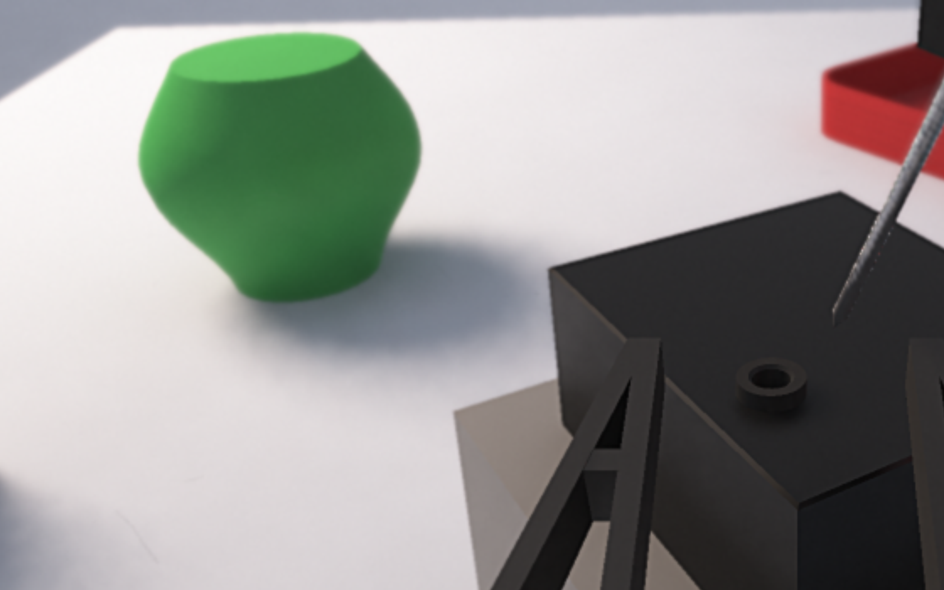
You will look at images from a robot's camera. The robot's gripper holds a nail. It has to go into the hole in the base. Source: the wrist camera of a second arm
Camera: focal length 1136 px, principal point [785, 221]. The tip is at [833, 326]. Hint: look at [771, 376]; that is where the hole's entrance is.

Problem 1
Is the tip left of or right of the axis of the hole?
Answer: right
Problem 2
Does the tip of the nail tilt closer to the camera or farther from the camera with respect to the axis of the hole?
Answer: farther
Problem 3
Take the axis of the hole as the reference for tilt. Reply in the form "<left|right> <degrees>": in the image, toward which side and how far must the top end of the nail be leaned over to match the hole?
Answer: left 13.7
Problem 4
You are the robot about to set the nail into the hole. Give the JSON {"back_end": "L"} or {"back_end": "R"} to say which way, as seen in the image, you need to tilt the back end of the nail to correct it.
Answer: {"back_end": "L"}
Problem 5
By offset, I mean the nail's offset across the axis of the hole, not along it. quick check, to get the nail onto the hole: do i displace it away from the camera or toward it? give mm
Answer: away from the camera, 1.4 mm
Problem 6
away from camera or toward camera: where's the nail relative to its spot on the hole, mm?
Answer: toward camera, 1.4 mm
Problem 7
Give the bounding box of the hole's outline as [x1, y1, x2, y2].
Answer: [751, 365, 790, 386]
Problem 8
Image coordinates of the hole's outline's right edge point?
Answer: [790, 376]
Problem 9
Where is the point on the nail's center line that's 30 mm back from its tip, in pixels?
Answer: [911, 168]
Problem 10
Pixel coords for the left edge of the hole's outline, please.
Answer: [751, 376]
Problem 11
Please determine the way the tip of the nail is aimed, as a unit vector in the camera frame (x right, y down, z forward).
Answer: [-0.23, 0.60, 0.76]
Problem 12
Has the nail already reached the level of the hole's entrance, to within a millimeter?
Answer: no
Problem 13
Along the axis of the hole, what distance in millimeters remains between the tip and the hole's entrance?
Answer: 8.1 mm
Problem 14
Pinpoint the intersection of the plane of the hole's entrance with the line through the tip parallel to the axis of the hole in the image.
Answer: [832, 383]
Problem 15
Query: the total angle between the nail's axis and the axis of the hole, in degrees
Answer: 29.8°
